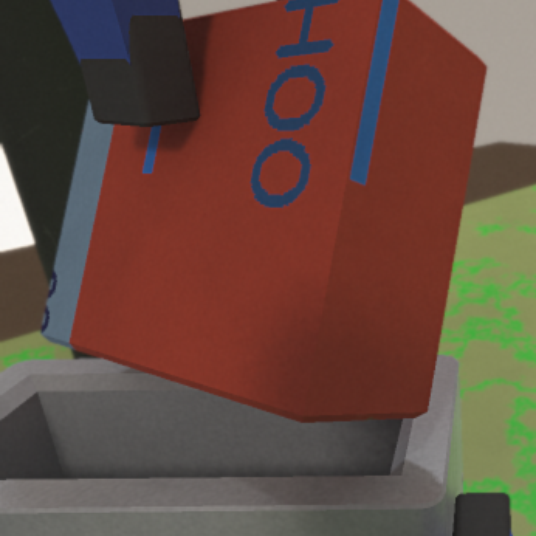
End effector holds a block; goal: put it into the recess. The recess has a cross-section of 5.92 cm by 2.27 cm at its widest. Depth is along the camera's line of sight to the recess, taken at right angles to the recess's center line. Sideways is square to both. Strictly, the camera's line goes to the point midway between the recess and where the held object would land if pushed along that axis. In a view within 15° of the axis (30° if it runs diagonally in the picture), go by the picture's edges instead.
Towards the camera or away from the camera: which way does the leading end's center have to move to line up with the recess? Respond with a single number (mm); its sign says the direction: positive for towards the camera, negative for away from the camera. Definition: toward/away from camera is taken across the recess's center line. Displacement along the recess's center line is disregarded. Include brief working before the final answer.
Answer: Leading end at (218, 376), recess at (190, 418)
Gap along the axis ≈ 6.7 mm
Pushed straight in, it lands at (226, 418)
Its miss has a component of 9.1 px towards the camera
Scale that way ≈ 3.51 px/mm
Offset = 9.1 / 3.51 = 2.6 mm
=> -2.6
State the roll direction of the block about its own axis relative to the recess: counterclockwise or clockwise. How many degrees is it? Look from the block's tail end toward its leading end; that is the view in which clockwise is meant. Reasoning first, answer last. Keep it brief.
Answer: Across its leading end, its midline runs from (152, 374) to (273, 378)
Matched to the recess, that would run from (188, 382) to (242, 371)
So it's rolled about 34° clockwise
=> 34 degrees clockwise
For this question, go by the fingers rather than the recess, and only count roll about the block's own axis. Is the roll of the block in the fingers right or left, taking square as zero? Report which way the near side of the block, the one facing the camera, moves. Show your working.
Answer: Across its leading end, its midline runs from (152, 374) to (273, 378)
Square in the fingers, that would run from (154, 375) to (271, 377)
So it's rolled about 2° left
=> left
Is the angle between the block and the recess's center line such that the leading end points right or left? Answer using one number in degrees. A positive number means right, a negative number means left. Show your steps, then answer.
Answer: Leading end at (218, 376)
30 mm back along its center line: (259, 163)
If it were straight, that would be at (175, 156)
The difference has a component of 87.1 px right
At about 8.27 px/mm, that's 87.1 / 8.27 = 10.5 mm
Its tail end leans asin(10.5 / 30) = 20° that way, so its leading end points left
=> -20
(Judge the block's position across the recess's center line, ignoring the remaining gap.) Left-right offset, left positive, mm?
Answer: -4.5 mm
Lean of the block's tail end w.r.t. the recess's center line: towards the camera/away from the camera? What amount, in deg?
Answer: 18 degrees away
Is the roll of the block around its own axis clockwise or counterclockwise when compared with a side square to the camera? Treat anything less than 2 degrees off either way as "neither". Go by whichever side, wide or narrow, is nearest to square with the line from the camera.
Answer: counterclockwise
